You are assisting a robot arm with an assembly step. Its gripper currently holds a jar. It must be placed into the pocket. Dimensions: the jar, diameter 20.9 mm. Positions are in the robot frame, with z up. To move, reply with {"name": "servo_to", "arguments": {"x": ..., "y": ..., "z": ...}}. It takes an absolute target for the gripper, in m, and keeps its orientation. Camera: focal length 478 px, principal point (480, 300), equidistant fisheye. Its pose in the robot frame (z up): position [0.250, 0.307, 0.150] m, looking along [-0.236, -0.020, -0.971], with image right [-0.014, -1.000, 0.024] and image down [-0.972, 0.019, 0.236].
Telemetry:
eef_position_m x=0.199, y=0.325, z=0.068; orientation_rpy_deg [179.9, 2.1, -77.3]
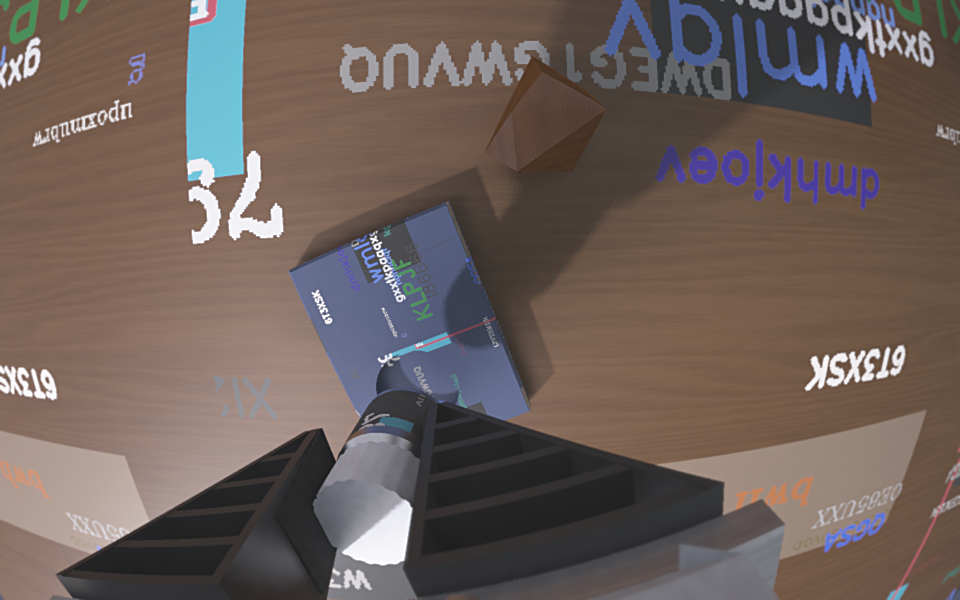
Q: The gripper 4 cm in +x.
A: {"name": "servo_to", "arguments": {"x": 0.239, "y": 0.325, "z": 0.068}}
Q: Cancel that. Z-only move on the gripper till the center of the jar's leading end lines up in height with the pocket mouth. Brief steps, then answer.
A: Now at x=0.199, y=0.325, z=0.068
Move by x=0.000, y=0.000, z=-0.016
x: 0.199 + 0.000 = 0.199
y: 0.325 + 0.000 = 0.325
z: 0.068 - 0.016 = 0.052
=> {"name": "servo_to", "arguments": {"x": 0.199, "y": 0.325, "z": 0.052}}
